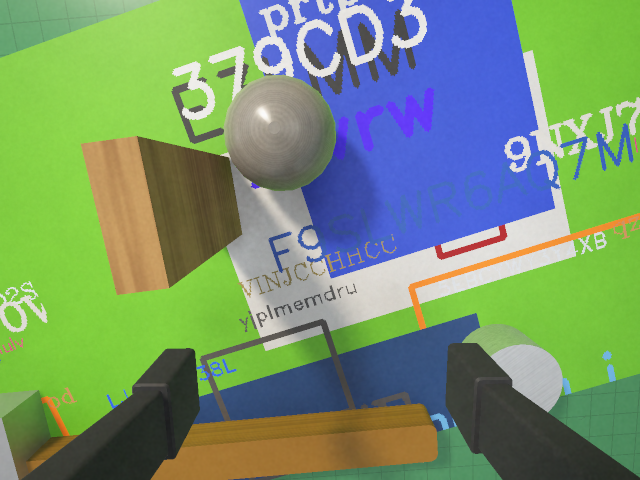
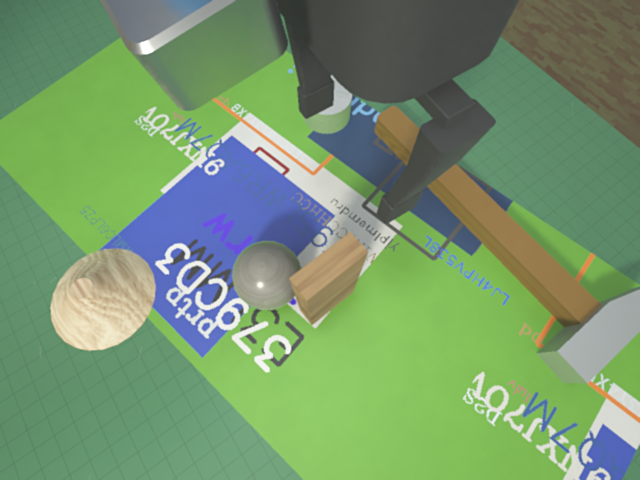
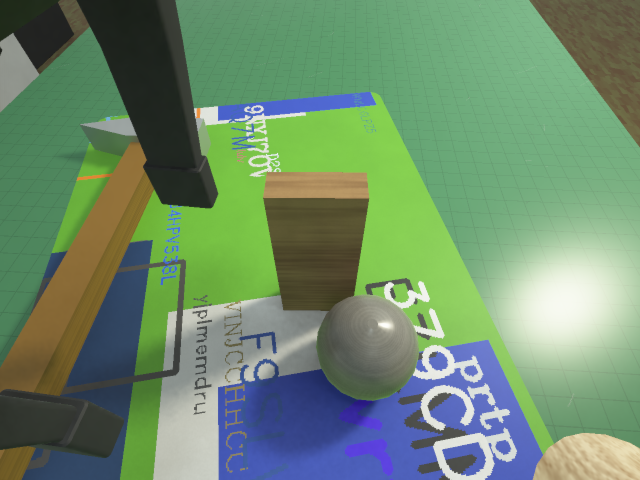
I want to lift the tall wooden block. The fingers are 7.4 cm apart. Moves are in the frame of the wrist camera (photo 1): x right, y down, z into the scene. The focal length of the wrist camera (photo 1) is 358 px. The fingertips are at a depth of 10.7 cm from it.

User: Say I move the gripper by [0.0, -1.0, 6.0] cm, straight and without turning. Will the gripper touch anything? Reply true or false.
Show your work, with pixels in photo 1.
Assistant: Path of the gripper's tip: [322, 377] to [320, 306]
Height above the table: 8.9 cm to 2.8 cm
Nothing is in the way.
Answer: false

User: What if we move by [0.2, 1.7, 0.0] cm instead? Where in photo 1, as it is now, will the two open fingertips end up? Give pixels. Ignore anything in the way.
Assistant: [203, 437] and [451, 433]

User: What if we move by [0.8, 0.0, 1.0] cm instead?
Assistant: [233, 367] and [460, 363]

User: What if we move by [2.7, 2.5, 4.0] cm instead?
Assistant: [296, 403] and [476, 400]
